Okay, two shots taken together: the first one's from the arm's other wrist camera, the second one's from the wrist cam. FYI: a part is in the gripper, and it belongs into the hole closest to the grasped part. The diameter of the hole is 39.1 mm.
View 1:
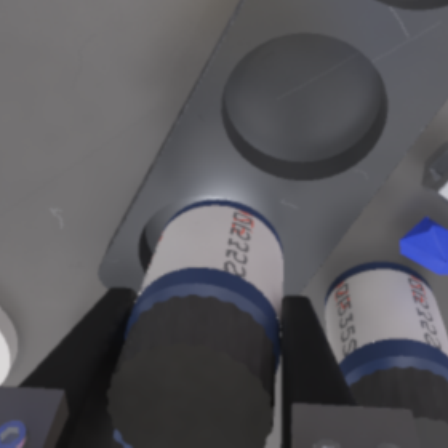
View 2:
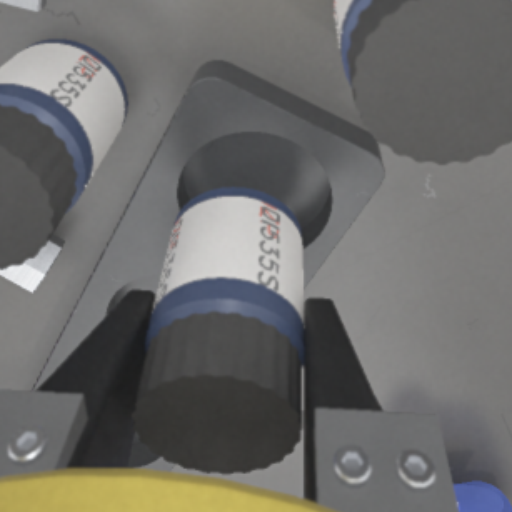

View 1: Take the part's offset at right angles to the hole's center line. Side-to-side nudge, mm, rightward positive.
-2.8 mm
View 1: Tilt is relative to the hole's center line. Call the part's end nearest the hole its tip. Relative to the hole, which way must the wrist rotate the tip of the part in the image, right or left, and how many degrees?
Left, 2.1 degrees
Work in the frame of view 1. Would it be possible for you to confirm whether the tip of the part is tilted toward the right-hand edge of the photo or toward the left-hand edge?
It is tilted toward the right-hand edge.
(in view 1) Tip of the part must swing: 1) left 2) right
1
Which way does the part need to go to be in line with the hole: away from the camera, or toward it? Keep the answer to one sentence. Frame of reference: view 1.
It needs to go away from the camera.
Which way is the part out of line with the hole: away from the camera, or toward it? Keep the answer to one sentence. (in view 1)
It is out of line toward the camera.
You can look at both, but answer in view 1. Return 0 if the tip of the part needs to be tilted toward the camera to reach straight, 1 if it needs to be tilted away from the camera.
0
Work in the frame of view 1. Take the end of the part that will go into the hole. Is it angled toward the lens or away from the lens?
Away from the lens
